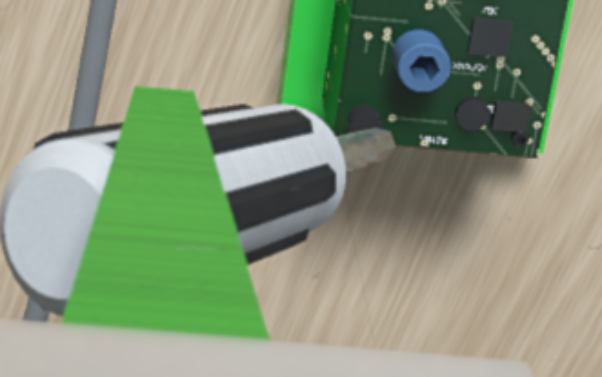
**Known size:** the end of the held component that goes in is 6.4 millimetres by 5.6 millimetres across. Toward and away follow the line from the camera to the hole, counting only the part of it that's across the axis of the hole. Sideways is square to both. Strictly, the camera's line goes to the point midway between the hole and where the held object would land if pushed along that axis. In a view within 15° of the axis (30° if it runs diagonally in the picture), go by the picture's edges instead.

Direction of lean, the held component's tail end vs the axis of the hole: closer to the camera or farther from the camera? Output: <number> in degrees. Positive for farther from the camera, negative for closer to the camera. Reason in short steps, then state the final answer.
Leading end at (380, 143)
50 mm back along its center line: (278, 171)
If it were straight, that would be at (430, 284)
The difference has a component of 130.5 px closer to the camera
At about 5.55 px/mm, that's 130.5 / 5.55 = 23.5 mm
Its tail end leans asin(23.5 / 50) = 28° that way, so its leading end points farther from the camera
Answer: -28
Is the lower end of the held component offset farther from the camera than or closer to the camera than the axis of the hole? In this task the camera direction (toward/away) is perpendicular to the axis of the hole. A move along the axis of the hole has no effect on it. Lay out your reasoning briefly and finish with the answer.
Leading end at (380, 143), hole at (424, 68)
Gap along the axis ≈ 38.2 mm
Pushed straight in, it lands at (354, 66)
Its miss has a component of 27.6 px closer to the camera
Scale that way ≈ 4.1 px/mm
Offset = 27.6 / 4.1 = 6.7 mm
Answer: Closer
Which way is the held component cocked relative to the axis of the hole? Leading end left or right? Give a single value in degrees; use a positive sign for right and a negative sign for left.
+18
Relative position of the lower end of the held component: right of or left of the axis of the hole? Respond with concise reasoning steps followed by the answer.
Leading end at (380, 143), hole at (424, 68)
Gap along the axis ≈ 38.2 mm
Pushed straight in, it lands at (354, 66)
Its miss has a component of 64.5 px left
Scale that way ≈ 4.49 px/mm
Offset = 64.5 / 4.49 = 14.4 mm
Answer: Left
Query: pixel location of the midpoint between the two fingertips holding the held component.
(152, 202)
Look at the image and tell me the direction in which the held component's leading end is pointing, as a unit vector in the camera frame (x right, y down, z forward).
[0.49, 0.05, 0.87]
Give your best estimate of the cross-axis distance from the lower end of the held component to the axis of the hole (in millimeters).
15.9 mm
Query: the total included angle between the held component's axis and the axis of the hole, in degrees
35°
